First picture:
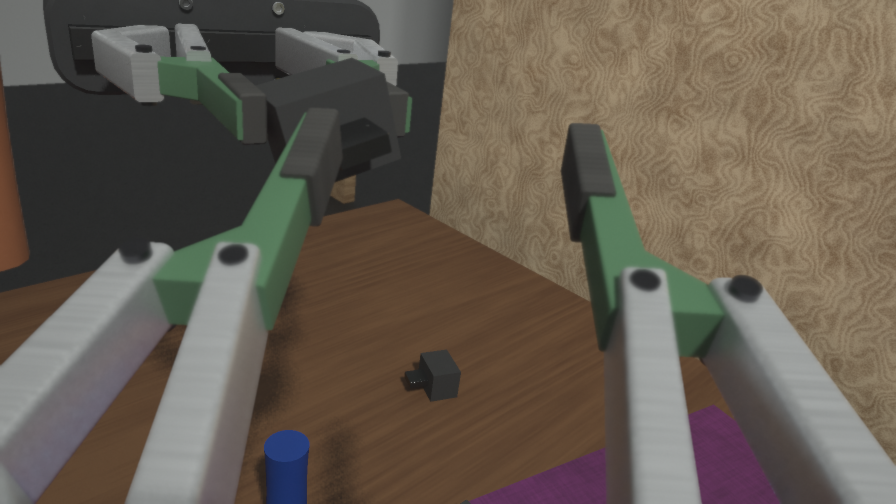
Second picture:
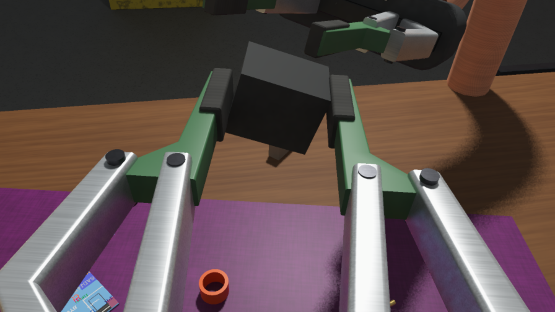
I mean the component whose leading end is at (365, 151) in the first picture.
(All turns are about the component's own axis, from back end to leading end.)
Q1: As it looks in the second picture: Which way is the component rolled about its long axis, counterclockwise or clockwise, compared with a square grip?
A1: clockwise

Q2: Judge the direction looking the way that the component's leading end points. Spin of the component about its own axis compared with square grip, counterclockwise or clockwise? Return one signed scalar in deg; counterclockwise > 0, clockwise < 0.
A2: -16
